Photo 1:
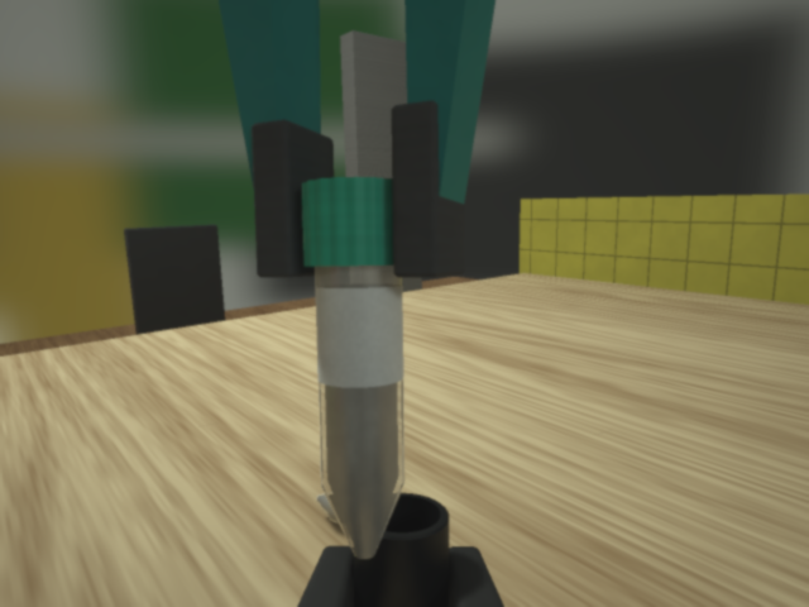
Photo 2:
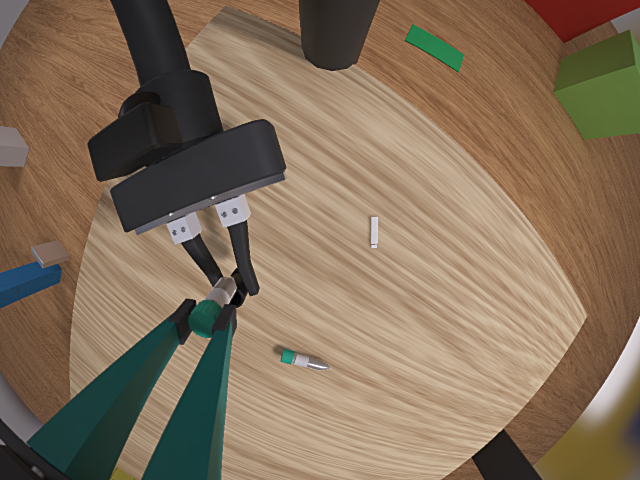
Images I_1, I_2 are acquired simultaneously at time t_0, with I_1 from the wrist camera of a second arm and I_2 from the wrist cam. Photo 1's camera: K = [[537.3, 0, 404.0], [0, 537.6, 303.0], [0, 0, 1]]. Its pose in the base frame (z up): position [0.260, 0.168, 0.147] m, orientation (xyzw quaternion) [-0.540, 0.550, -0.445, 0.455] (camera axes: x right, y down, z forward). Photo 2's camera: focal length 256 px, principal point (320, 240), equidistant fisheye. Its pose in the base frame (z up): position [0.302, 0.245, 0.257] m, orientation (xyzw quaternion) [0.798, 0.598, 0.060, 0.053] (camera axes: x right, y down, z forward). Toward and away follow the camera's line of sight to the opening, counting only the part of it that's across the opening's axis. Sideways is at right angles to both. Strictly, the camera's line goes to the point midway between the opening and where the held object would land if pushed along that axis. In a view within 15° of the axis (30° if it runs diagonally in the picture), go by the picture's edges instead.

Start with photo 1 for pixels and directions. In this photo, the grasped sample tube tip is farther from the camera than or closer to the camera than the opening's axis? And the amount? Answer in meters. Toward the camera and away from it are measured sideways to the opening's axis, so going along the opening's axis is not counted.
Closer, 0.0140 m
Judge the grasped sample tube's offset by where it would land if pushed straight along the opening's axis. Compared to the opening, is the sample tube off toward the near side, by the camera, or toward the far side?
Toward the near side, 14.0 mm.
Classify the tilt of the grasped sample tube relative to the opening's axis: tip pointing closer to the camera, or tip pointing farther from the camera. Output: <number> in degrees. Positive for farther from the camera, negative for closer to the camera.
0
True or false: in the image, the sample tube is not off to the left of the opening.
False
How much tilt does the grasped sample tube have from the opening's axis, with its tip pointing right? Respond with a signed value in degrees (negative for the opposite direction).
1
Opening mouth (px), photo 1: (401, 512)
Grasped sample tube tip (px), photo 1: (364, 553)
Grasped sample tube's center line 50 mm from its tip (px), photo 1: (358, 244)
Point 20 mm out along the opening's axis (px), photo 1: (402, 409)
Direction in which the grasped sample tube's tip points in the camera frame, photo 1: [0.01, 1.00, 0.08]
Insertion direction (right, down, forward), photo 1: [-0.01, 1.00, 0.09]
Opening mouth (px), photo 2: (231, 297)
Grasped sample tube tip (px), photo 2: (231, 278)
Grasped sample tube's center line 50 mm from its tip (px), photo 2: (208, 315)
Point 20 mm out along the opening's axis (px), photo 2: (223, 311)
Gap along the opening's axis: 0.0002 m
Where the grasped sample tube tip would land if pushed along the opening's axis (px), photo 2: (231, 278)
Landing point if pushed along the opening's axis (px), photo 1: (364, 554)
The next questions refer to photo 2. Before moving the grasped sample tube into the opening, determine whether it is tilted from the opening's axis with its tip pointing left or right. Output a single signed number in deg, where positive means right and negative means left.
-1
